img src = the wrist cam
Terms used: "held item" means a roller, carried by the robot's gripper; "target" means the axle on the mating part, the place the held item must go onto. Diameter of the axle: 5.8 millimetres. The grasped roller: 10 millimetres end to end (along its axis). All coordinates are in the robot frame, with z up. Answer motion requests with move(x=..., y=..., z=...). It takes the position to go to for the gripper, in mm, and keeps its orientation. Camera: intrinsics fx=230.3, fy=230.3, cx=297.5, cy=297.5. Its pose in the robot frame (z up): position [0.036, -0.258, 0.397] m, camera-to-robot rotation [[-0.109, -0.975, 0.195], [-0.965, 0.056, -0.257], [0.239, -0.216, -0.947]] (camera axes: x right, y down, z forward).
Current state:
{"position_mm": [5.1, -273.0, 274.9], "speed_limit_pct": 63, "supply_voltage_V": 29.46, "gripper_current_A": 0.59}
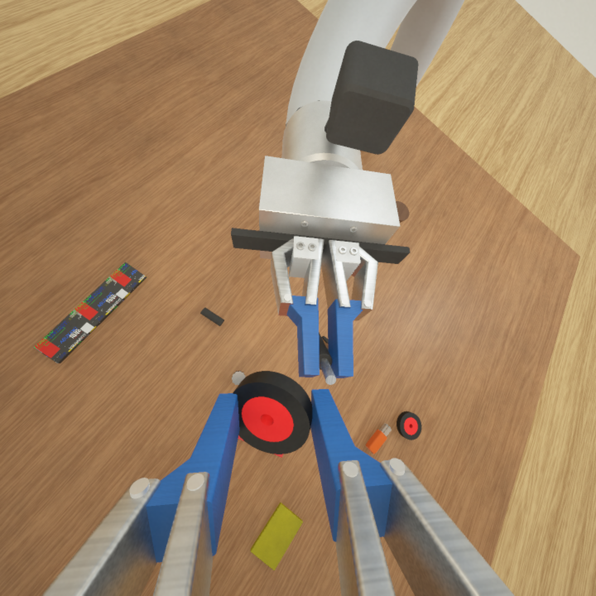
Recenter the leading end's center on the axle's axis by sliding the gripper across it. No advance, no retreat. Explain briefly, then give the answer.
Now at [5.1, -273.0, 274.9]
Move by [5.0, -30.7, 8.2]
x: 5.1 + 5.0 = 10.1
y: -273.0 - 30.7 = -303.7
z: 274.9 + 8.2 = 283.1
Answer: move(x=10.1, y=-303.7, z=283.1)
